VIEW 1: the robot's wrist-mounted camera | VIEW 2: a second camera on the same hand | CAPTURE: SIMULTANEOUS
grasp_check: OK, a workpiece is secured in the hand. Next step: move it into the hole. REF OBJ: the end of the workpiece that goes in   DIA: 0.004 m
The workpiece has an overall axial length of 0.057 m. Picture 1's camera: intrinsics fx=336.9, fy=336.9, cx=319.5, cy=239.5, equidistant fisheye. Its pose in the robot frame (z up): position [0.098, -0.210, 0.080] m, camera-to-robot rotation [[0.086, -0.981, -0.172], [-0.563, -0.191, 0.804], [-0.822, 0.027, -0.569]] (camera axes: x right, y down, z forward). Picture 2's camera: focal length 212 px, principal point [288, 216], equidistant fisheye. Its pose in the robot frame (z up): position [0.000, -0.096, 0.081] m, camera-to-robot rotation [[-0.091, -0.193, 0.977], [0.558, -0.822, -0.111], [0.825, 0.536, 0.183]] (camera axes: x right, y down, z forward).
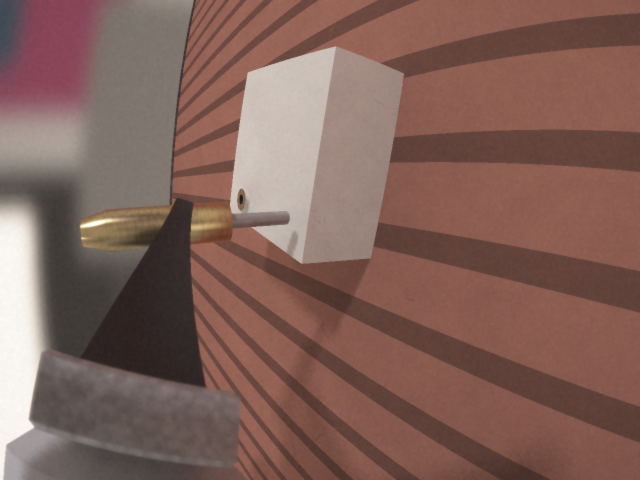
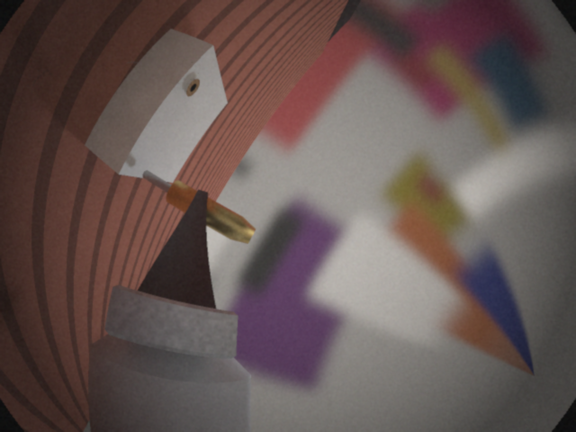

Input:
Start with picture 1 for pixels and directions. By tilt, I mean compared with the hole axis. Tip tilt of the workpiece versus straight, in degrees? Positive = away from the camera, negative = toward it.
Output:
-5°

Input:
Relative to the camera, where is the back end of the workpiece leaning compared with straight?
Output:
Away from the camera

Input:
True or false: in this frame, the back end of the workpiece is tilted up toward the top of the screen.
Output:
False

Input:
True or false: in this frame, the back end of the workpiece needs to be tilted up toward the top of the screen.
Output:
True

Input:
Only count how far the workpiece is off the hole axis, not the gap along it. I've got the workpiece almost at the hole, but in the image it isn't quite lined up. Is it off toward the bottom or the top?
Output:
bottom

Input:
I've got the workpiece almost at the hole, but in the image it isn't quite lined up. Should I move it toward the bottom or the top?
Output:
top

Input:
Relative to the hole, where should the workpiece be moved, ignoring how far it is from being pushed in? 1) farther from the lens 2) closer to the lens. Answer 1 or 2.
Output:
1

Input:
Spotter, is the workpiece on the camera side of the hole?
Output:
Yes
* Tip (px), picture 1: [288, 217]
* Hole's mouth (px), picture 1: [241, 199]
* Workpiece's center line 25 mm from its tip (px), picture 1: [202, 223]
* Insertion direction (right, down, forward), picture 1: [0.82, -0.03, 0.57]
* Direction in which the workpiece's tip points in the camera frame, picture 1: [0.87, -0.08, 0.49]
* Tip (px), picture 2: [144, 173]
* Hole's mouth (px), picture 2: [193, 87]
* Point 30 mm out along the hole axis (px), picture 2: [247, 118]
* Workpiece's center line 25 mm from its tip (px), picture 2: [186, 199]
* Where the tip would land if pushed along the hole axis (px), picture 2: [141, 171]
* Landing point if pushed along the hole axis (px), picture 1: [294, 217]

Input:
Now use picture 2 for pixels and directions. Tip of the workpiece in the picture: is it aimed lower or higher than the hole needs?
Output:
lower

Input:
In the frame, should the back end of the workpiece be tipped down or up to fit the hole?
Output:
down

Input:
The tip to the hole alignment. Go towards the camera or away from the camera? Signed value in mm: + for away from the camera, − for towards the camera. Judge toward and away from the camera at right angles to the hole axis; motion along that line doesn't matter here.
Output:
-2
